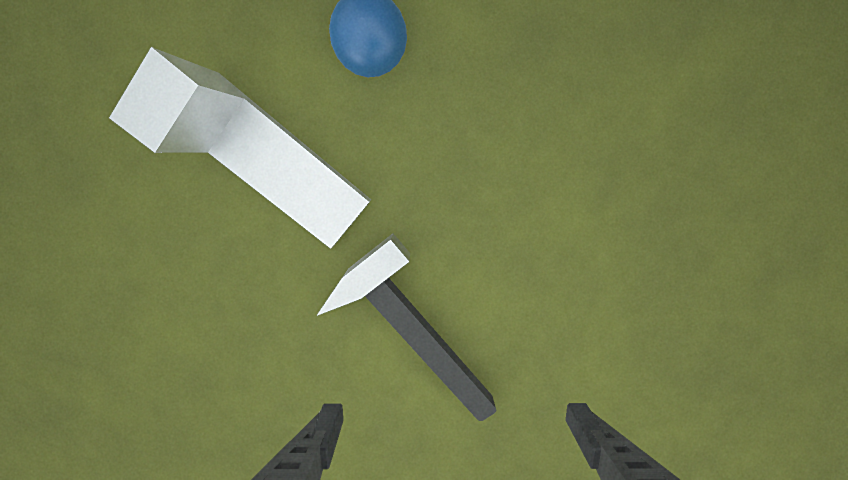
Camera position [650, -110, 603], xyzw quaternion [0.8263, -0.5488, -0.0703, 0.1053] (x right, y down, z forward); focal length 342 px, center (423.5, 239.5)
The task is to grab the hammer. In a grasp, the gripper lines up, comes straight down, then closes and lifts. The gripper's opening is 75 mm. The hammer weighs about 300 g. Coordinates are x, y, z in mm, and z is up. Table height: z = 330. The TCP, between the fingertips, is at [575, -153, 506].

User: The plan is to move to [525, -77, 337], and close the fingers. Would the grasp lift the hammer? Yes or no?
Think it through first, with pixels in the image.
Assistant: Open fingertips: [284, 278] and [374, 278]
Their height above the table: 7 mm
Way in: a finger hits the hammer at [373, 281].
Answer: No

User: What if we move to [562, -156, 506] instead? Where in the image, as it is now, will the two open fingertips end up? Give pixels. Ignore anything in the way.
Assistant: [341, 444] and [557, 444]
